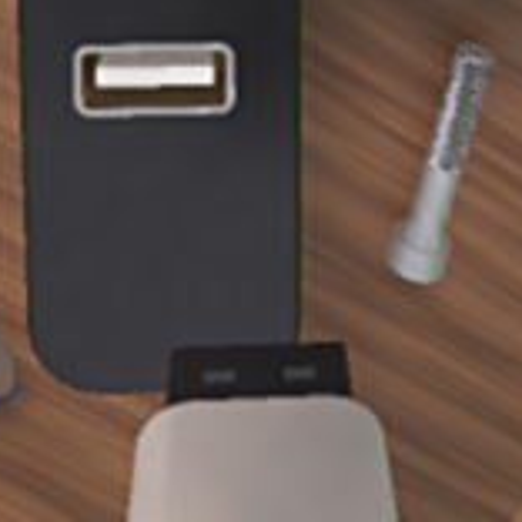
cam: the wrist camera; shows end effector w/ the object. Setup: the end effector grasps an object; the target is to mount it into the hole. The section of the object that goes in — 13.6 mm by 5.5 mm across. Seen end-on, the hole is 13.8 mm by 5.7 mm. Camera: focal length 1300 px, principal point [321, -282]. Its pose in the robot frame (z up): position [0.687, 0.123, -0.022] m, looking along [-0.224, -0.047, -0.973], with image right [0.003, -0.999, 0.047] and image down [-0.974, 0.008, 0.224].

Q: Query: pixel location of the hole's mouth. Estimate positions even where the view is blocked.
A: [154, 79]
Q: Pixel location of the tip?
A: [258, 375]
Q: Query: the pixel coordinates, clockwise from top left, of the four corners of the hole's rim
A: [80, 52], [227, 49], [228, 107], [81, 110]
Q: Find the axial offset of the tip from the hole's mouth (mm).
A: 25.0
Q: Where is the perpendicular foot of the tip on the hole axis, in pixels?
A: [128, 214]
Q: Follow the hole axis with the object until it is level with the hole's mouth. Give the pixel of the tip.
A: [258, 211]
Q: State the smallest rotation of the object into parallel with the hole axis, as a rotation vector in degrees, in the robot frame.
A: [-1, 0, 0]
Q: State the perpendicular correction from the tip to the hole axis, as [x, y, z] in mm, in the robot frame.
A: [13.4, 9.7, -1.3]
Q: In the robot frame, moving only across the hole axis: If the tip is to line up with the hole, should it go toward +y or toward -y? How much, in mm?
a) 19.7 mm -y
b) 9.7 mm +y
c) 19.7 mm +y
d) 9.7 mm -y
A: b
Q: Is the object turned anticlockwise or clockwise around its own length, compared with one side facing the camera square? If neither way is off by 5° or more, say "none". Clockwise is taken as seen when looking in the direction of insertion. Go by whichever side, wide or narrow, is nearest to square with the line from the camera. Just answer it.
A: none
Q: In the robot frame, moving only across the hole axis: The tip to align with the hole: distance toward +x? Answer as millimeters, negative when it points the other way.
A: 13.4
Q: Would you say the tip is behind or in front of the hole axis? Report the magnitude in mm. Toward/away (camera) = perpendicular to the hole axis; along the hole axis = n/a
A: 12.5 mm behind
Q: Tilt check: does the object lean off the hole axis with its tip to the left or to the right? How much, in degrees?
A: 0.9° left
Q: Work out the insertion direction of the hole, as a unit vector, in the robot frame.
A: [-0.09, 0.00, -1.00]
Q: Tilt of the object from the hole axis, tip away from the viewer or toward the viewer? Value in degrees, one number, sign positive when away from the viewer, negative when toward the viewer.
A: 0.5
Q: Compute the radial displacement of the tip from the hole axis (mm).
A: 16.6
